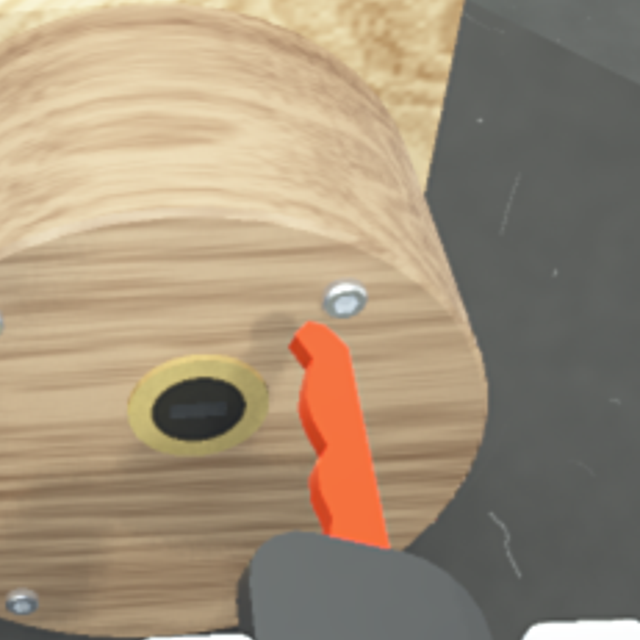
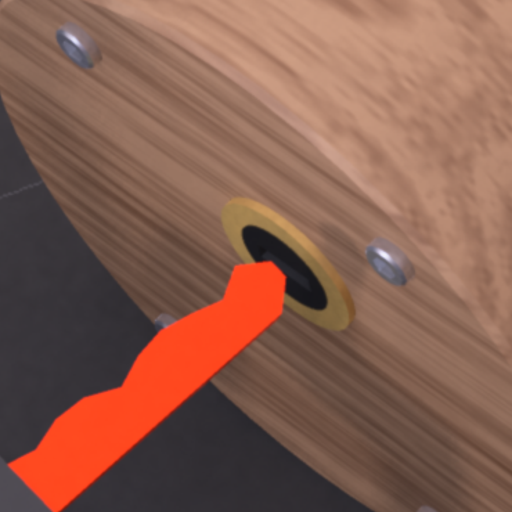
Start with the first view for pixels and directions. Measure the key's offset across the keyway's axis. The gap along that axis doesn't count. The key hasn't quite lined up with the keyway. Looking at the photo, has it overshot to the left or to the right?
It has overshot to the right.

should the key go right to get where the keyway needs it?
no

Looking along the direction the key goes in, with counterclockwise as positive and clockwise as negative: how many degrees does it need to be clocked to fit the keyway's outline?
21°

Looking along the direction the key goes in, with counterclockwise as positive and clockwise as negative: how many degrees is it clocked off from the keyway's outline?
-21°

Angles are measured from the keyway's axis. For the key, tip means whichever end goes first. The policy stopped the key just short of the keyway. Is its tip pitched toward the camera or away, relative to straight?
Its tip is pitched away from the camera.

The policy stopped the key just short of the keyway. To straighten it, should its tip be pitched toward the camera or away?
Its tip should be pitched toward the camera.

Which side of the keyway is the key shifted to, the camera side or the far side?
The camera side, 20.8 mm.

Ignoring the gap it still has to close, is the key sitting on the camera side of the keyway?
Yes

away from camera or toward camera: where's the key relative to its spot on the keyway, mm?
toward camera, 20.8 mm

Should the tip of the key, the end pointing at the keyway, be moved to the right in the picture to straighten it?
No

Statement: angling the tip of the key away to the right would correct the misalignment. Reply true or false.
false
